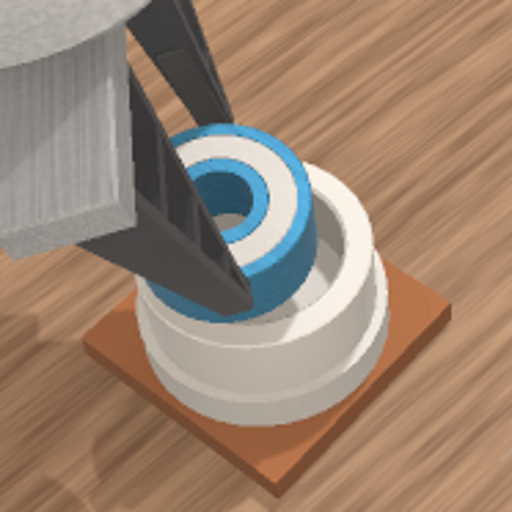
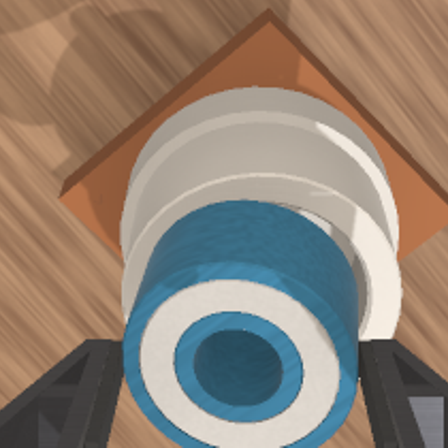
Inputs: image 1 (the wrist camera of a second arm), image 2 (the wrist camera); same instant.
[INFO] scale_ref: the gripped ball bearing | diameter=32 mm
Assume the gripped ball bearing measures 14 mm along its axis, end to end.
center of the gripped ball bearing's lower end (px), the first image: (227, 242)
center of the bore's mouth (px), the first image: (253, 246)
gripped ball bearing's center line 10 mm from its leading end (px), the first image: (220, 214)
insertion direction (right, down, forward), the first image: [0.01, 0.57, 0.82]
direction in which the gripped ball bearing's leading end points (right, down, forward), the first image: [0.00, 0.47, 0.88]
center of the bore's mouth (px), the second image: (261, 299)
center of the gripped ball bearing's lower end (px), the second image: (250, 296)
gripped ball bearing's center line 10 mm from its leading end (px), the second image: (242, 344)
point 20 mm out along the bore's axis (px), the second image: (264, 401)
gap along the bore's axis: 4.5 mm
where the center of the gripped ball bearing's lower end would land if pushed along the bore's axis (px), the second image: (250, 276)
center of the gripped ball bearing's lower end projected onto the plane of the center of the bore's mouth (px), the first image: (230, 257)
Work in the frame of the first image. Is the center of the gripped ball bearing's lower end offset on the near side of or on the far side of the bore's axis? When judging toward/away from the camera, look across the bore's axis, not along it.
near side
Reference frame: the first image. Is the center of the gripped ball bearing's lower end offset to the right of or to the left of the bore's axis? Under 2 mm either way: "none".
left
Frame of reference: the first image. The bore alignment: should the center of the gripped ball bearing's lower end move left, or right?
right
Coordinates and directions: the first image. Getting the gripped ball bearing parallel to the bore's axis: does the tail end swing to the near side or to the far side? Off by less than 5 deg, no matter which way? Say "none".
far side
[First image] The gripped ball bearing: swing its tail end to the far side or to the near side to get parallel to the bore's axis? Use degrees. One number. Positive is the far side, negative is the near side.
+7
